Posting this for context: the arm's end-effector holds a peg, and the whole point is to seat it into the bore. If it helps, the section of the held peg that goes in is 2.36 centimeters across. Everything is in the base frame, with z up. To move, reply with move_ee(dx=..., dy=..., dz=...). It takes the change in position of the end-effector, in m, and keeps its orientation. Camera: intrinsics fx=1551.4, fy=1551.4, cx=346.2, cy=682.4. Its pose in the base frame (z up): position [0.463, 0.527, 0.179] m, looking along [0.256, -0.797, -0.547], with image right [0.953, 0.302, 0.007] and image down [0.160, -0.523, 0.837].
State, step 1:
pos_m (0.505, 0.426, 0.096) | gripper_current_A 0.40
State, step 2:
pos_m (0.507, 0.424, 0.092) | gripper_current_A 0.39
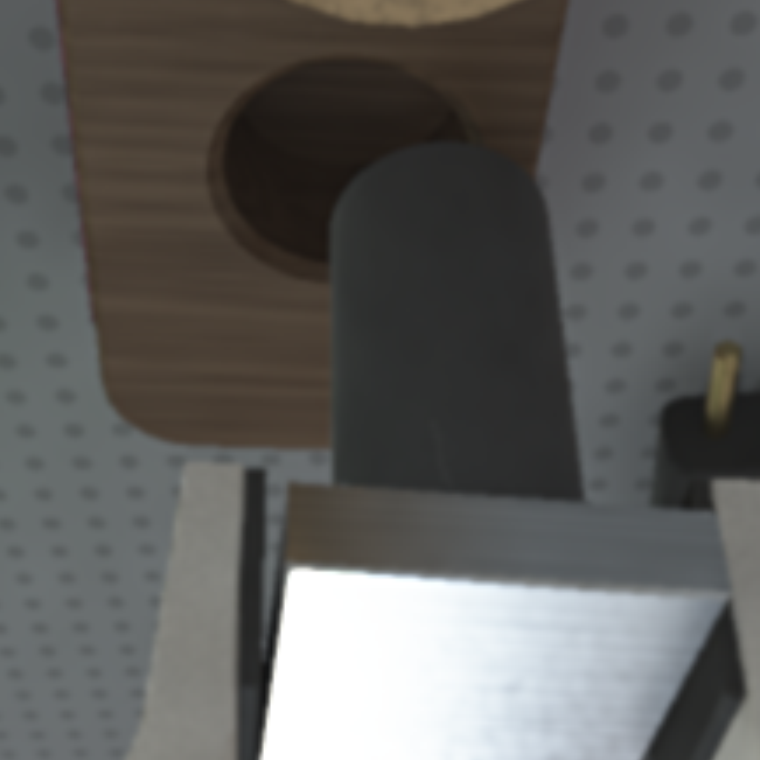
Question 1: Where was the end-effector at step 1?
(0.505, 0.426, 0.096)
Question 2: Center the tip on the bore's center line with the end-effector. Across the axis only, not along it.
move_ee(dx=-0.010, dy=-0.001, dz=0.000)
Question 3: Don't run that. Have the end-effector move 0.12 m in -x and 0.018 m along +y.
move_ee(dx=-0.120, dy=0.018, dz=0.000)
